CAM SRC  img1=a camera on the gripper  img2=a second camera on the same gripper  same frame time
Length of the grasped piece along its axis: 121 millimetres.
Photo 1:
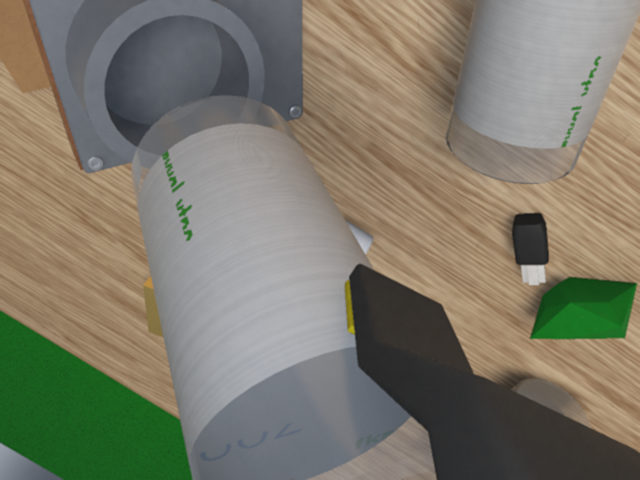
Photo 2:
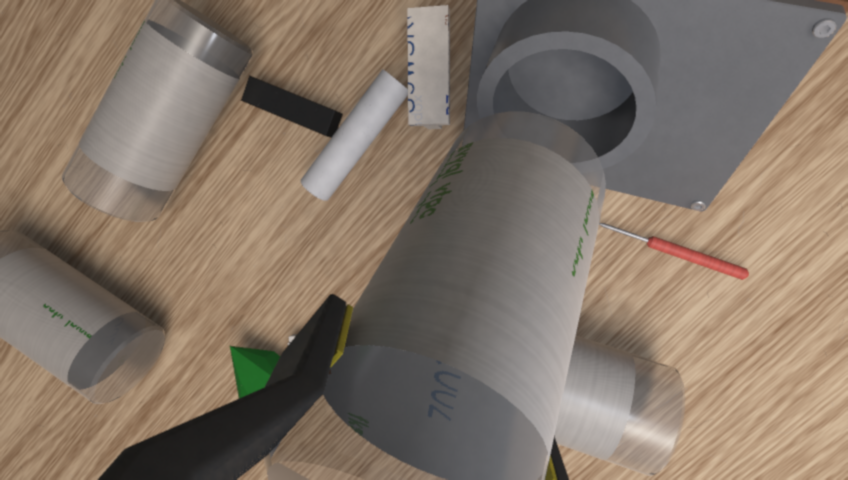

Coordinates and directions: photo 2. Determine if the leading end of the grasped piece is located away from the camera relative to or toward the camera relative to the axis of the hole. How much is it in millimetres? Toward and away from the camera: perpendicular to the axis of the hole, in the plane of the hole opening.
Toward, 4.2 mm
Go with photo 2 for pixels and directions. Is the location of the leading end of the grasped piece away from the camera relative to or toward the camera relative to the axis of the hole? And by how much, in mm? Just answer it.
Toward, 4.2 mm
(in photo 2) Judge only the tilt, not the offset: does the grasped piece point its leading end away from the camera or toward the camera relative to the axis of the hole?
Away
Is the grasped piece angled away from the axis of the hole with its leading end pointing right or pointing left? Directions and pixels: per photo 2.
Right
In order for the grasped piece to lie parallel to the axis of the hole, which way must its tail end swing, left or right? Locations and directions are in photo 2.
Right
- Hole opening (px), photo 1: (181, 90)
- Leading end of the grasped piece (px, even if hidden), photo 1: (217, 167)
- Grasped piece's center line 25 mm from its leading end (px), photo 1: (236, 214)
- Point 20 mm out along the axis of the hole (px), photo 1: (199, 113)
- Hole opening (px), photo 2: (561, 111)
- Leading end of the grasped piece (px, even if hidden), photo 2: (523, 180)
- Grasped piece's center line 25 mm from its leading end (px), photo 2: (505, 224)
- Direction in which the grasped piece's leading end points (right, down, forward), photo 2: [0.36, -0.65, 0.66]
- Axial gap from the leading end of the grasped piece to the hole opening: 45.2 mm
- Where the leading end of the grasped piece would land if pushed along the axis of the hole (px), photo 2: (545, 100)
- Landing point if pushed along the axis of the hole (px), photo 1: (174, 110)
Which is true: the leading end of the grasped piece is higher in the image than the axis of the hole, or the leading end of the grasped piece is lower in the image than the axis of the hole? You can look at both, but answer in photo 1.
Lower
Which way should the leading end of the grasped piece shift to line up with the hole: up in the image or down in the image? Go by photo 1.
Up
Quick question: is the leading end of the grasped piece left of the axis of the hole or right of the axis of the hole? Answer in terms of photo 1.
Left
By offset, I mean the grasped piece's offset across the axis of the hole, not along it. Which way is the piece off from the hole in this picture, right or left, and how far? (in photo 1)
Left, 4.3 mm
